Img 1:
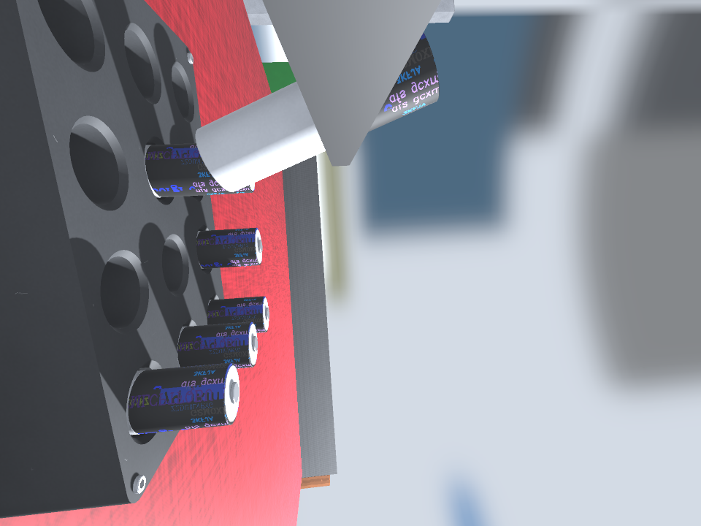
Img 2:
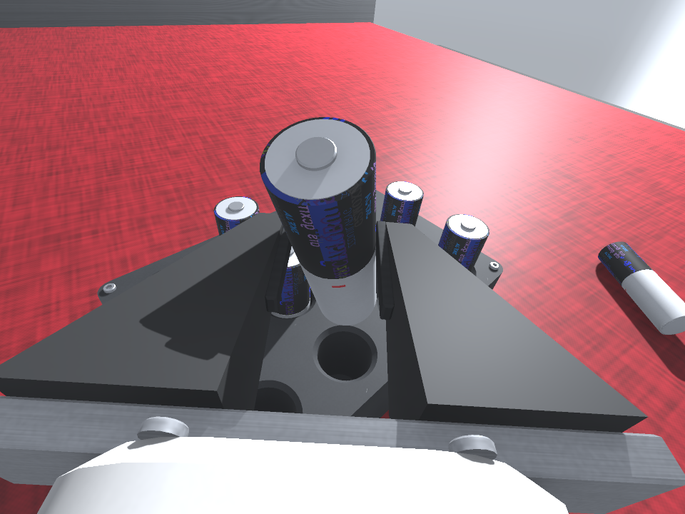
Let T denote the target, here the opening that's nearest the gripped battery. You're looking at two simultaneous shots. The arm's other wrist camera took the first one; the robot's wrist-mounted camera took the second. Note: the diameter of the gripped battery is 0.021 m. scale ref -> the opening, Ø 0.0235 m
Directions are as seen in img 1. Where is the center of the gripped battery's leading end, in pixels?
(216, 161)

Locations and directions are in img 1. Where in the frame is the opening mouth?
(102, 165)

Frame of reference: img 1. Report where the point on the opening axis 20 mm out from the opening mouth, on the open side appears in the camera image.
(171, 162)

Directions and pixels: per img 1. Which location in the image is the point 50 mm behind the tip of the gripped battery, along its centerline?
(362, 94)

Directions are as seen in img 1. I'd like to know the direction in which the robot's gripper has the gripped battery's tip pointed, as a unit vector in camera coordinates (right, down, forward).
[-0.92, 0.36, 0.13]

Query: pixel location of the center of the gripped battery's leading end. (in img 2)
(347, 297)

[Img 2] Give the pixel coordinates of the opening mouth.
(345, 352)

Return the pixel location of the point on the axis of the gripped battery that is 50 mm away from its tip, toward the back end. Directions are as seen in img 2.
(330, 219)

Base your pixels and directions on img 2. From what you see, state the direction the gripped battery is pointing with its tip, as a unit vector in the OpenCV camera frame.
[0.09, 0.46, 0.88]

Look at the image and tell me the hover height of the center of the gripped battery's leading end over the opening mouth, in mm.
33 mm

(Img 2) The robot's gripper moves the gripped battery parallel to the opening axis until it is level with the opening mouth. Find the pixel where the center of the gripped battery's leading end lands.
(340, 347)

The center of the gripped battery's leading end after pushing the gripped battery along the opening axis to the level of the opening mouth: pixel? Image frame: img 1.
(108, 166)

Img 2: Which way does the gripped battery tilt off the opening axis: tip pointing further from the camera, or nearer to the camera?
further

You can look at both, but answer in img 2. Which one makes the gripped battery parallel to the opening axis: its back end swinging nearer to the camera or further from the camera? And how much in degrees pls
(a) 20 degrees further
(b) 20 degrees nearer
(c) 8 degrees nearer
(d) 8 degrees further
a

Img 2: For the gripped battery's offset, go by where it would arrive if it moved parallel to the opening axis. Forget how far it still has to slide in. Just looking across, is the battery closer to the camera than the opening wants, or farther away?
farther away

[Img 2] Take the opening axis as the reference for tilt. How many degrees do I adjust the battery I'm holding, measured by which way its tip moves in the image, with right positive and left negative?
-7°

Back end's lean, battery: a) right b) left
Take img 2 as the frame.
b
